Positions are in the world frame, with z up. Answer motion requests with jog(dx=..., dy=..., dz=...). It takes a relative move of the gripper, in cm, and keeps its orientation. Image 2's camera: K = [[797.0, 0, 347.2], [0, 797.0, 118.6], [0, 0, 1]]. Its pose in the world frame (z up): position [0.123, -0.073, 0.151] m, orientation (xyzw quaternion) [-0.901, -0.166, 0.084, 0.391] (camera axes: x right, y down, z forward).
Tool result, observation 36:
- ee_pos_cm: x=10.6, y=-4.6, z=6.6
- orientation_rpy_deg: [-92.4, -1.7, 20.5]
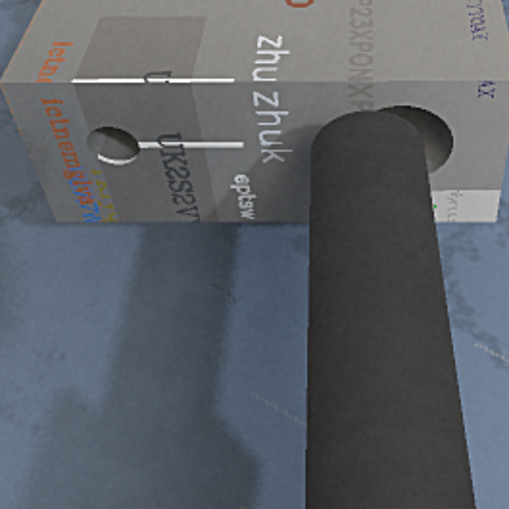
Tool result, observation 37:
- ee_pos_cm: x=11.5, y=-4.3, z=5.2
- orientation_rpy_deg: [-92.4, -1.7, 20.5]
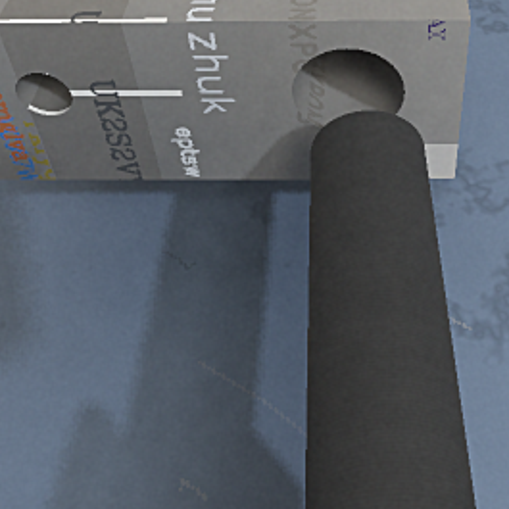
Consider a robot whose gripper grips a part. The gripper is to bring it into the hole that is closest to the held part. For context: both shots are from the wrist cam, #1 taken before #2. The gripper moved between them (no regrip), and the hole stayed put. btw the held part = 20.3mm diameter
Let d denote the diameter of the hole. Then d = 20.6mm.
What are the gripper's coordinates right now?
x=11.5, y=-4.3, z=5.2
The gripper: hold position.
jog(dx=0.0, dy=0.0, dz=0.0)
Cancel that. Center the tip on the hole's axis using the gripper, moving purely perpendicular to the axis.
jog(dx=-0.3, dy=-0.1, dz=0.5)
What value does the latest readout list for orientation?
[-92.4, -1.7, 20.5]
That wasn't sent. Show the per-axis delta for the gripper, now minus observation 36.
x=0.9, y=0.3, z=-1.4
